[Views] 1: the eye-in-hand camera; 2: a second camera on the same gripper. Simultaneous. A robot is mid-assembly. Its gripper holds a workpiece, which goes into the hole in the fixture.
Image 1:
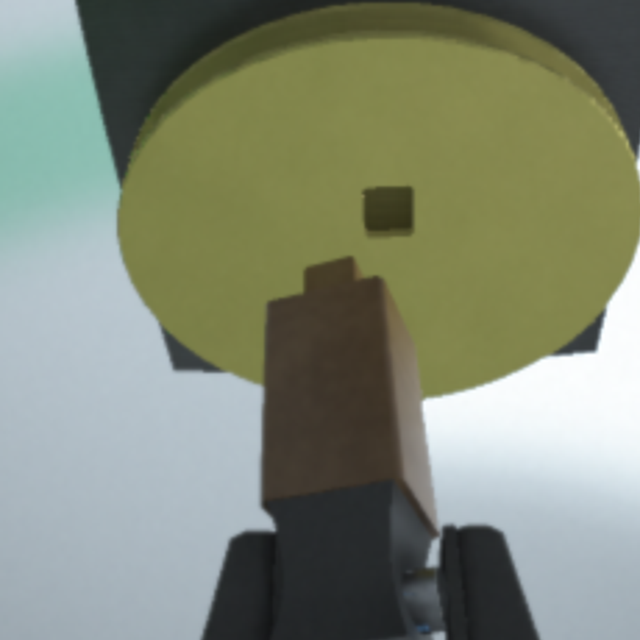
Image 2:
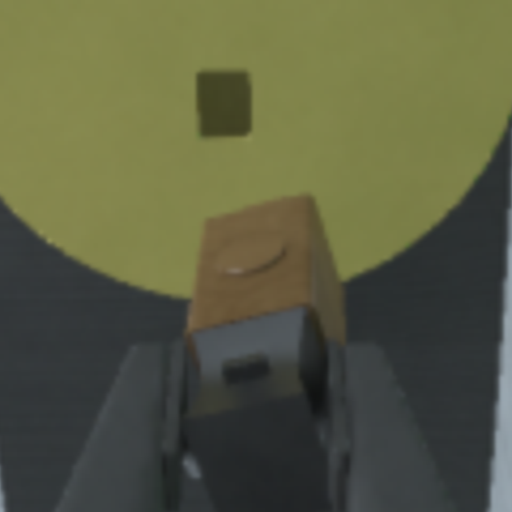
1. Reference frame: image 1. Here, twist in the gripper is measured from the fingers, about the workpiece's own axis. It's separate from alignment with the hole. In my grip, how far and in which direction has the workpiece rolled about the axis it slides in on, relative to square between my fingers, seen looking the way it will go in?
17° counterclockwise
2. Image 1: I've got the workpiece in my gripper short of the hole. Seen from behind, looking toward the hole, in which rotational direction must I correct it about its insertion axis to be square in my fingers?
Clockwise
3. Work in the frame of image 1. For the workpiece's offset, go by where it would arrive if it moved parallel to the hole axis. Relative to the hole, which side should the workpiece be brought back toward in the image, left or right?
Right
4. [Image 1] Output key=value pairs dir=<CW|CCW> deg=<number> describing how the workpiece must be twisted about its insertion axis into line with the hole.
dir=CW deg=15
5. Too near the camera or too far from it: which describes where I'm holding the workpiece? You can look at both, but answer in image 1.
Too near the camera.
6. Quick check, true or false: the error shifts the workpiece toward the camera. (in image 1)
True
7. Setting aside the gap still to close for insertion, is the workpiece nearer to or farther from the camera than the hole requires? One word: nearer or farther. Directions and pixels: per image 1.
nearer
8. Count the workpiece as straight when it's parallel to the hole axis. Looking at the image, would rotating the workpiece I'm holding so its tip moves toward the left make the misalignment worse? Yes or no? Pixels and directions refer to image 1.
Yes
